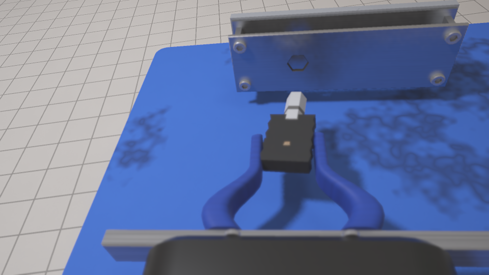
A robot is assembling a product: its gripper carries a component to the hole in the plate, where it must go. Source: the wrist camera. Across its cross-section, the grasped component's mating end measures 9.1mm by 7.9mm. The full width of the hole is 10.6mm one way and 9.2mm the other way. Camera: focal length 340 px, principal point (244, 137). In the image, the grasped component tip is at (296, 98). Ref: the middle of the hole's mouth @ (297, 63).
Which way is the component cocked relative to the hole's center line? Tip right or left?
right
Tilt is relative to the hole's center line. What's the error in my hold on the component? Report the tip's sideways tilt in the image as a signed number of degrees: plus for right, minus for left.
7°
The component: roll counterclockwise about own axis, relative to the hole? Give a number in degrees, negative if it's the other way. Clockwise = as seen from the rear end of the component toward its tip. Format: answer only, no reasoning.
+4
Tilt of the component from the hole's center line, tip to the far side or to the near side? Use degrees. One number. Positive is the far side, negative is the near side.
+1
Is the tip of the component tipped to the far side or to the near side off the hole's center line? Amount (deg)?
1 deg to the far side
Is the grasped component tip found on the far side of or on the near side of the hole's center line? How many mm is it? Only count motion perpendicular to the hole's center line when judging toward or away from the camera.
2 mm to the far side
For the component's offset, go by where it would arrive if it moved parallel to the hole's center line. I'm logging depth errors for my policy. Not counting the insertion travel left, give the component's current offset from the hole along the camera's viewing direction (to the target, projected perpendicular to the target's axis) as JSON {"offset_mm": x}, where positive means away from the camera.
{"offset_mm": 2}
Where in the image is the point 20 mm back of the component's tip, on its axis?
(291, 127)
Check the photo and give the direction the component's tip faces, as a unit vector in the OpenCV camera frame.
[0.21, -0.70, 0.68]
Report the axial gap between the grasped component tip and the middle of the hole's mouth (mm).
26
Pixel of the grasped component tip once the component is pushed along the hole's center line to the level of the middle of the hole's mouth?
(296, 67)
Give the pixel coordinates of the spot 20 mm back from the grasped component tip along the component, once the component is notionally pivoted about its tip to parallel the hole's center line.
(297, 128)
